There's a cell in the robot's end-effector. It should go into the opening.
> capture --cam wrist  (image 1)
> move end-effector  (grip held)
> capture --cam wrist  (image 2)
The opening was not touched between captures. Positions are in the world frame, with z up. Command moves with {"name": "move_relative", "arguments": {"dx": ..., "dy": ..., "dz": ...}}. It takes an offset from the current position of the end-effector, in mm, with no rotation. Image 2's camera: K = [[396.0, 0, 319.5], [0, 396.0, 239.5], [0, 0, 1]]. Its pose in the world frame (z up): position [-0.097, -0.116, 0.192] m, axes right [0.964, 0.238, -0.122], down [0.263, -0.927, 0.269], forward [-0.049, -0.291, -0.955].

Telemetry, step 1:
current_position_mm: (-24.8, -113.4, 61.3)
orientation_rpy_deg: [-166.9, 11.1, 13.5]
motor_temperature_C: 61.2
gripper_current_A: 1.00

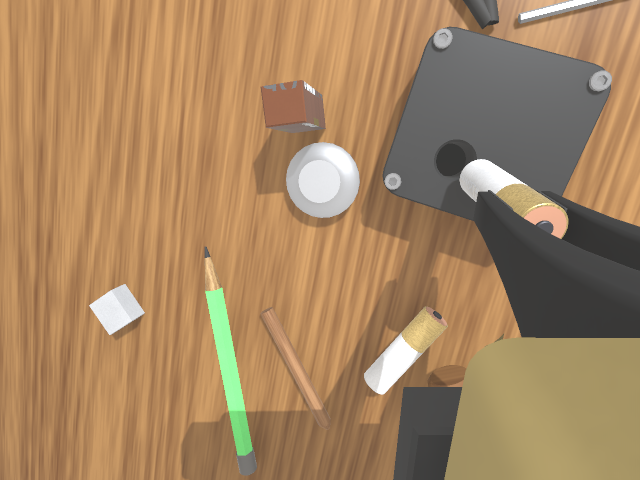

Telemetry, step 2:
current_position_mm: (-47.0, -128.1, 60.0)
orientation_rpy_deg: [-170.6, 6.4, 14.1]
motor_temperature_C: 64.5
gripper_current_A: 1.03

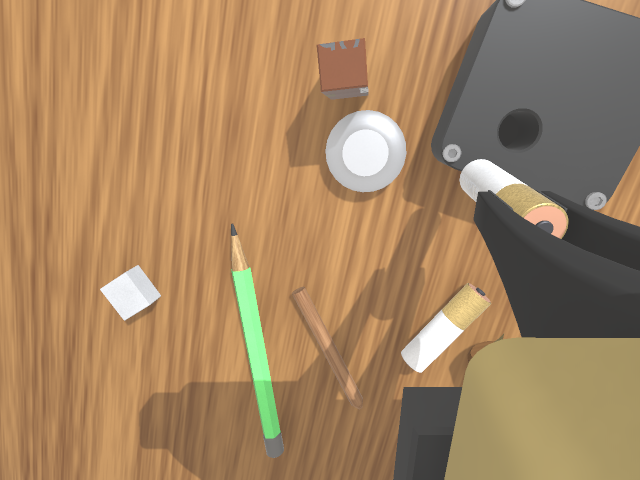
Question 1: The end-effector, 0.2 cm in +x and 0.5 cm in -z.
{"name": "move_relative", "arguments": {"dx": 2.0, "dy": 0.0, "dz": -5.0}}
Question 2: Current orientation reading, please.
[-170.6, 6.4, 14.1]
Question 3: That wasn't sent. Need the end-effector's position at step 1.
(-24.8, -113.4, 61.3)
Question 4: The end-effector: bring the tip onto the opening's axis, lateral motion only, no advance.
{"name": "move_relative", "arguments": {"dx": 10.4, "dy": 20.3, "dz": 0.0}}
